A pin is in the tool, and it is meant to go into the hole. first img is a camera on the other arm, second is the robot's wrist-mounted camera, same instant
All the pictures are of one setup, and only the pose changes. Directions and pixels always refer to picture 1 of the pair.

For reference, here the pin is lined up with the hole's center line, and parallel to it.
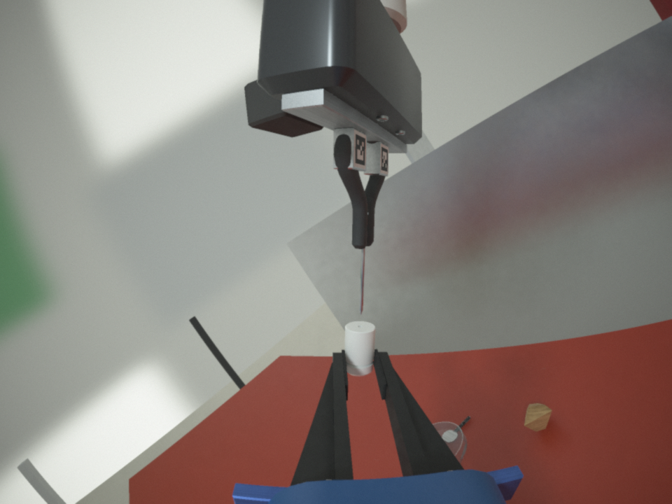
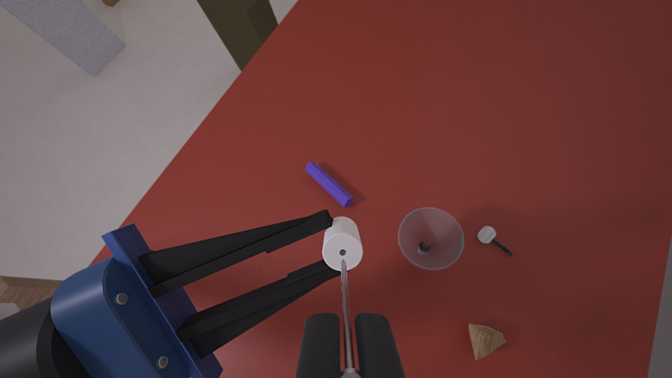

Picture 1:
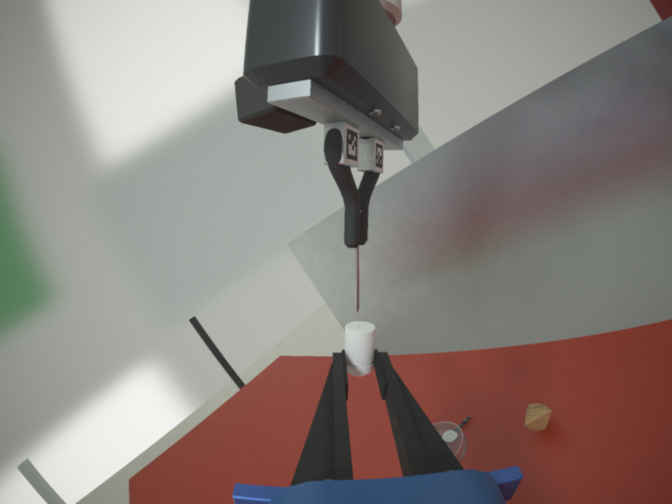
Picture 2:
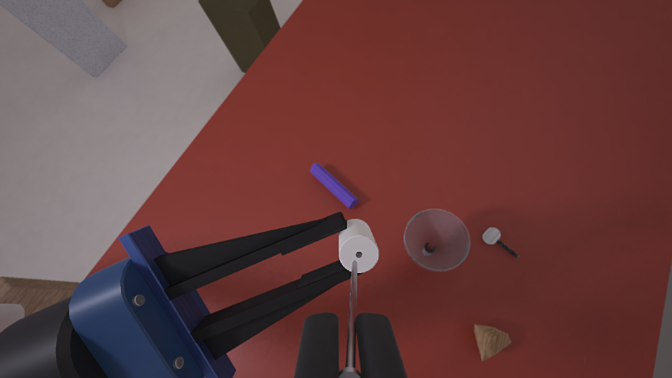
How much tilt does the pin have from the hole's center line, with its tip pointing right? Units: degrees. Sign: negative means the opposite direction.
2
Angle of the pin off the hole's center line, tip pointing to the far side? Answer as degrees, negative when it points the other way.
5
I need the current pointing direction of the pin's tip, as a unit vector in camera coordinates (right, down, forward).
[0.02, 0.97, 0.25]
